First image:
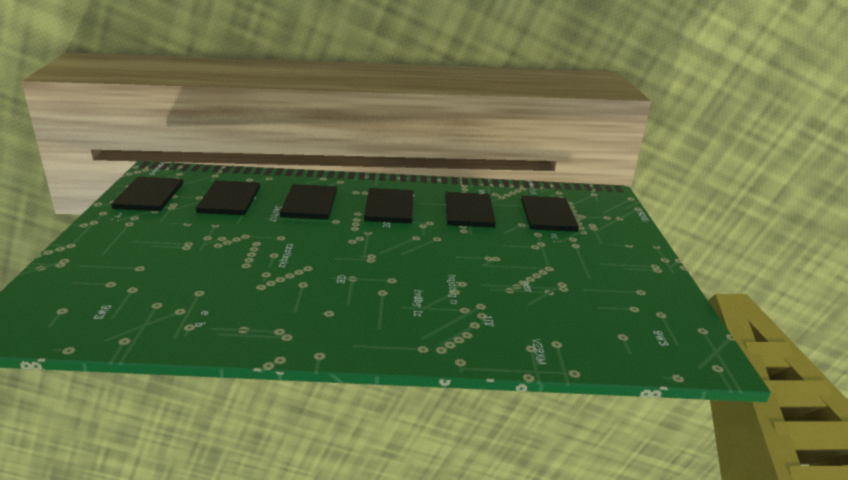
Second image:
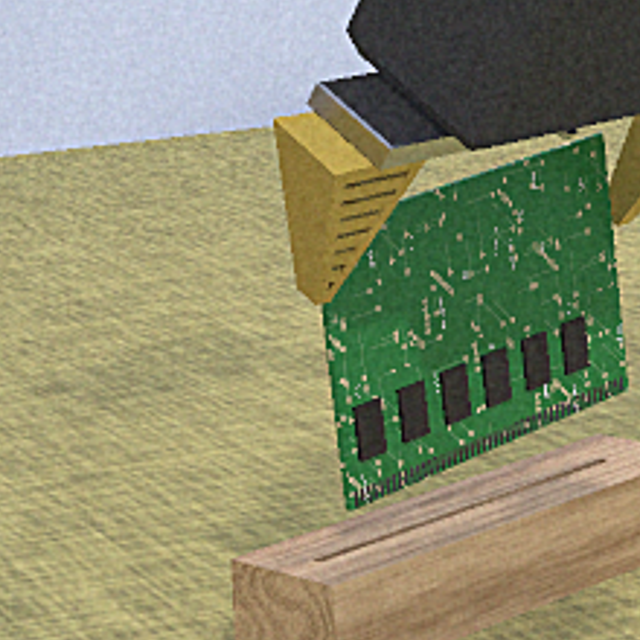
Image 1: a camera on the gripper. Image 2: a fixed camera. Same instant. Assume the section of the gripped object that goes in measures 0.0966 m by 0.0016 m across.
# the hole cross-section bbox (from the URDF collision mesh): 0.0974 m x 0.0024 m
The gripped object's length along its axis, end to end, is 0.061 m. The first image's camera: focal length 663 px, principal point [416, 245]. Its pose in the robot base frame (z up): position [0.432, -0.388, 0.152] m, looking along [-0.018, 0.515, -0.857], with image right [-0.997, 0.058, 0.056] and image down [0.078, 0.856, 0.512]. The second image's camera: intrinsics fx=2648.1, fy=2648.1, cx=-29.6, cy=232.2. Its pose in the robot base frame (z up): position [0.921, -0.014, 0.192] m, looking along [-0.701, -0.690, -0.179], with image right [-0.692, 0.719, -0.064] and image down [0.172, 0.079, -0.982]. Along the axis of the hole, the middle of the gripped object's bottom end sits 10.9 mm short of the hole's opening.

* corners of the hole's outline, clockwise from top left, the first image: [99, 149], [548, 160], [547, 171], [101, 160]

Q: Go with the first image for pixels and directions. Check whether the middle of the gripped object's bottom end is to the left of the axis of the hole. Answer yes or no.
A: no

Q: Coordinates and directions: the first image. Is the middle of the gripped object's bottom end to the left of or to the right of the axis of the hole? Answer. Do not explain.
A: right
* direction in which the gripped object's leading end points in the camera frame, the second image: [0.14, 0.97, 0.19]
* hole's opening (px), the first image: [329, 160]

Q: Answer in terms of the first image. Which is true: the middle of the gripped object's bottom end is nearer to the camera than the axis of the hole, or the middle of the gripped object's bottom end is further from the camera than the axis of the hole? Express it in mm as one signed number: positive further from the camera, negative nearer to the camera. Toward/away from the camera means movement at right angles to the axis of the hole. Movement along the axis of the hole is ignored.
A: -2.2

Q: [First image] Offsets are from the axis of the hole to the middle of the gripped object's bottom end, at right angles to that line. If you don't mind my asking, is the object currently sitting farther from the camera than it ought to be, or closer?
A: closer
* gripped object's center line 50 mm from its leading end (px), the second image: [470, 229]
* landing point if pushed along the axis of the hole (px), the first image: [383, 154]

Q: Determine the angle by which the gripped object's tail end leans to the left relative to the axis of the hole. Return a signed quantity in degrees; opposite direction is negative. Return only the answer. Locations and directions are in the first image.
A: +4

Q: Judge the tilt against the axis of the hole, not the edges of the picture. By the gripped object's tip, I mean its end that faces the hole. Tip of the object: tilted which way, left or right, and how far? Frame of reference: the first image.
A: 4° to the right
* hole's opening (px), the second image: [468, 507]

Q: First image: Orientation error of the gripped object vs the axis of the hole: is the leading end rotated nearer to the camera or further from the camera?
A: further

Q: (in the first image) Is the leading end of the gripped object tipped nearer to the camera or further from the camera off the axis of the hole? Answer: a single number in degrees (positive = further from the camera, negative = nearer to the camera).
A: +2
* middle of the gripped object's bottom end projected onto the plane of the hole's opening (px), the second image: [495, 495]
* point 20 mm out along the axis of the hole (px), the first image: [323, 204]
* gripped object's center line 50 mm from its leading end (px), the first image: [364, 322]

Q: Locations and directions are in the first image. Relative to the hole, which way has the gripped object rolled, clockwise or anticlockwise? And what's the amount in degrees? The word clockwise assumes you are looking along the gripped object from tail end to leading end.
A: 0°
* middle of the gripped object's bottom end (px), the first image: [384, 176]
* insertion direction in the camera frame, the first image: [-0.06, -0.51, 0.86]
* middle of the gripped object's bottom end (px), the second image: [494, 447]
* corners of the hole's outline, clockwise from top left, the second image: [318, 557], [595, 460], [604, 462], [327, 560]

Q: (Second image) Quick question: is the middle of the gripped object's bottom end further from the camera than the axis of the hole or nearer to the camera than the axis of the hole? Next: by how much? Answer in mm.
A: further, 9.8 mm
